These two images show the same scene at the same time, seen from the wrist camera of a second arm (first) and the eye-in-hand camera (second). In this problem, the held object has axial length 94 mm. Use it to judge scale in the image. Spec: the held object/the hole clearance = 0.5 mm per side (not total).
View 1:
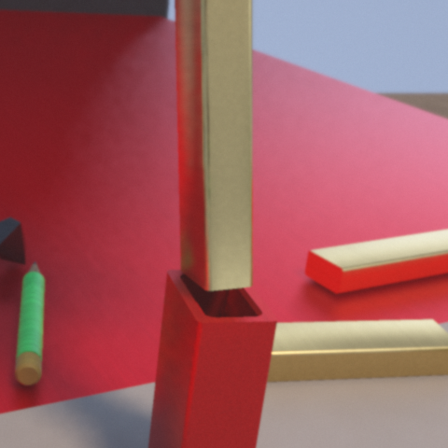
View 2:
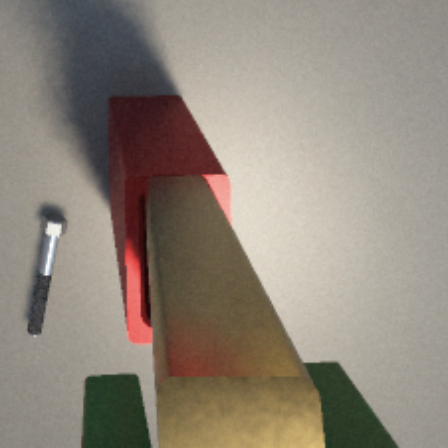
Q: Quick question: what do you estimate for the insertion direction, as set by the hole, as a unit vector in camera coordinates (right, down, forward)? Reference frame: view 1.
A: [-0.09, 0.91, 0.40]
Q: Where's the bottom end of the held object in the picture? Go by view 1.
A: [215, 277]
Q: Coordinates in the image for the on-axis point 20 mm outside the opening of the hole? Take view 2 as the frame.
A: [196, 313]
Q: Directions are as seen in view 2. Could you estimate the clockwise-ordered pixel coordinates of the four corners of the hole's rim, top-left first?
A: [143, 194], [212, 193], [216, 323], [146, 324]
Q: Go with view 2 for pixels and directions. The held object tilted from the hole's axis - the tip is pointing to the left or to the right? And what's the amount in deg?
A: Right, 2°
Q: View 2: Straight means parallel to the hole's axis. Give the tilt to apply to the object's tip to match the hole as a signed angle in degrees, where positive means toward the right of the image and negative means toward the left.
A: -2°
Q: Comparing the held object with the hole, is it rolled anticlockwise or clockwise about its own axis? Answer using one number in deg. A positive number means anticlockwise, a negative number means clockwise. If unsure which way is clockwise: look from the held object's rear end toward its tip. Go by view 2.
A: 1
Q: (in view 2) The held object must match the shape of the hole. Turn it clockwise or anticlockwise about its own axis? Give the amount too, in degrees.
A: Clockwise, 1°
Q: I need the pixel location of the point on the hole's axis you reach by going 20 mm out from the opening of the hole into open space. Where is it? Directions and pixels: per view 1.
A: [229, 220]
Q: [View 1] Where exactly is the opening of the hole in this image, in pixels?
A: [219, 294]
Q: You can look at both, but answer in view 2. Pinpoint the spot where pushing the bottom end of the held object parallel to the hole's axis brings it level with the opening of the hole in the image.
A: [177, 235]
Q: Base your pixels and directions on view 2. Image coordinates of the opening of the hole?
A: [179, 258]
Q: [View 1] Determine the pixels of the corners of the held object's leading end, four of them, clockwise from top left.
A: [179, 269], [223, 265], [254, 286], [206, 291]
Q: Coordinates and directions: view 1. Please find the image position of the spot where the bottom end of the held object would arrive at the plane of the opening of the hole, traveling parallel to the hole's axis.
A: [214, 287]
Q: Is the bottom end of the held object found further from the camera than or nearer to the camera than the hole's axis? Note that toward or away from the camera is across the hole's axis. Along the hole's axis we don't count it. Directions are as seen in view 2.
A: Nearer
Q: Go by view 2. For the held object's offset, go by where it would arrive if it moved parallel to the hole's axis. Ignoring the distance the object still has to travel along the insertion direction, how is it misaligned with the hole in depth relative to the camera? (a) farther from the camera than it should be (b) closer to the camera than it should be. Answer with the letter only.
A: b
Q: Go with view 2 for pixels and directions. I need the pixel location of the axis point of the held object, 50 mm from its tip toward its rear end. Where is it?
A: [201, 338]
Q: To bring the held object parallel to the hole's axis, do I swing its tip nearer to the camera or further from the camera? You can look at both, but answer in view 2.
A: Nearer
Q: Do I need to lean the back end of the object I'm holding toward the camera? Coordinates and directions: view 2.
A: No.
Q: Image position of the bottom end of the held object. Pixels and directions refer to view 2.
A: [179, 241]
